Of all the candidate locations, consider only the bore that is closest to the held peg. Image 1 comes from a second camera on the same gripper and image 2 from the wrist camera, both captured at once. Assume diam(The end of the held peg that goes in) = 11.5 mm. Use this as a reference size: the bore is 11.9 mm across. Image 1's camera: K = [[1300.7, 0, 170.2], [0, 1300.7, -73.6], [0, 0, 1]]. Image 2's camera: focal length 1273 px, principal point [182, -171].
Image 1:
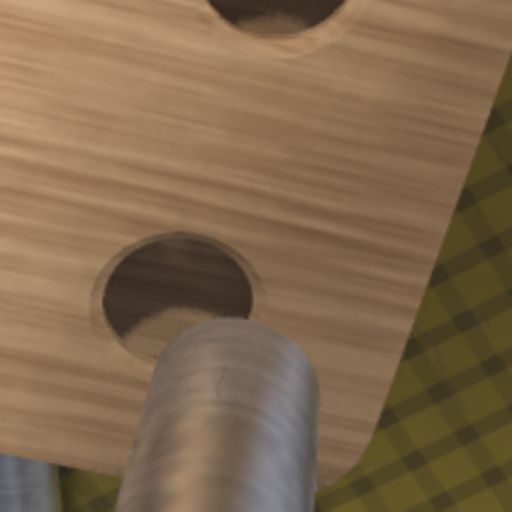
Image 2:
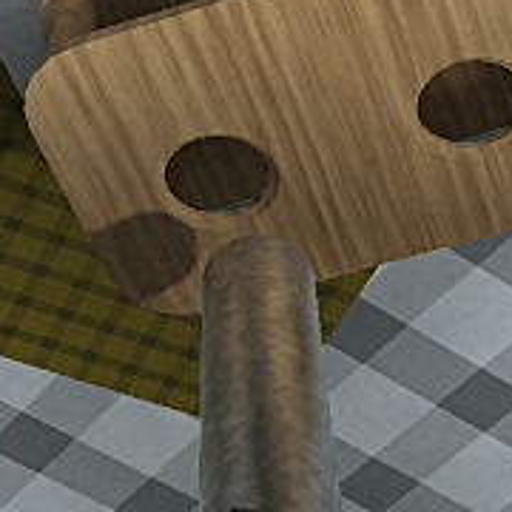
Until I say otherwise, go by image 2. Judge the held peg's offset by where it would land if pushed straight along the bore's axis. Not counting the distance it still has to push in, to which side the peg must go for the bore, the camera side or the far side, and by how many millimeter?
To the camera side, 2.1 mm.
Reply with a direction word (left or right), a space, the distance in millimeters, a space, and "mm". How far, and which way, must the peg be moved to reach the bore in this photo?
left 3.8 mm
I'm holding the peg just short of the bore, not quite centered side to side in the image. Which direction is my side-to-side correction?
Leftward.
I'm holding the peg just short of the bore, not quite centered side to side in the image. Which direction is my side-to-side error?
Rightward.
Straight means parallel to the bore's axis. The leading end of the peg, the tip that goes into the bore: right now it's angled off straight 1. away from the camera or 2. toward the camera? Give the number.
1
